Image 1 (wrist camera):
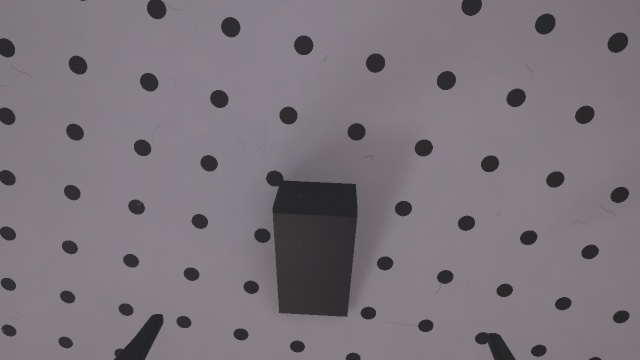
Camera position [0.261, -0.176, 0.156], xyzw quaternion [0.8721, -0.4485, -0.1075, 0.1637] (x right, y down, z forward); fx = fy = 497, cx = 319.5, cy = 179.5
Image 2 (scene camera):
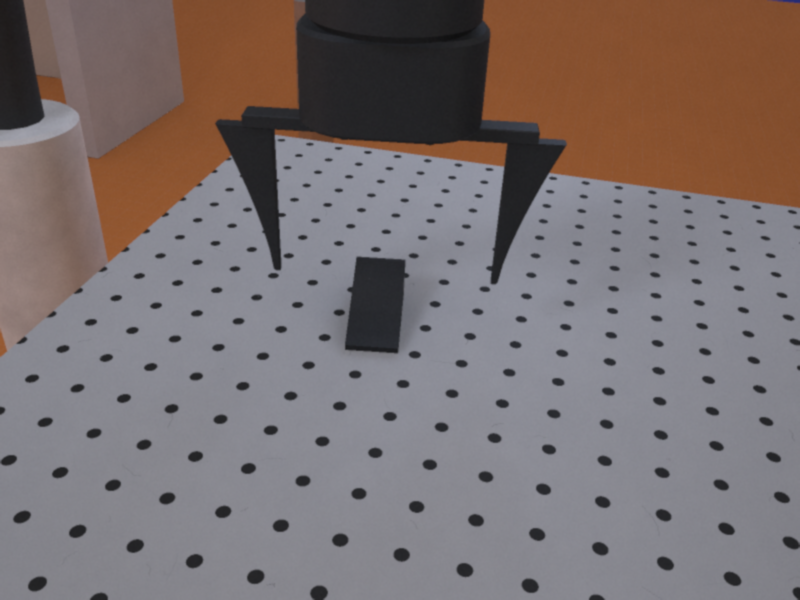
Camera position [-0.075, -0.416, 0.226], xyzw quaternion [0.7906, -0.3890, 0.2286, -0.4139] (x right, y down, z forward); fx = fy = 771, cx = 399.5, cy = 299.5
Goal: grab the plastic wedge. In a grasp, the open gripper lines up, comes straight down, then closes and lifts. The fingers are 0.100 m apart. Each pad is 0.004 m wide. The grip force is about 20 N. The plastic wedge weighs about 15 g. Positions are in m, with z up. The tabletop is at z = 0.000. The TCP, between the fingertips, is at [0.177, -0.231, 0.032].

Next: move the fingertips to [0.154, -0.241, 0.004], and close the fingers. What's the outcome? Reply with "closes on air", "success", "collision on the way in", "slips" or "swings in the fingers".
closes on air
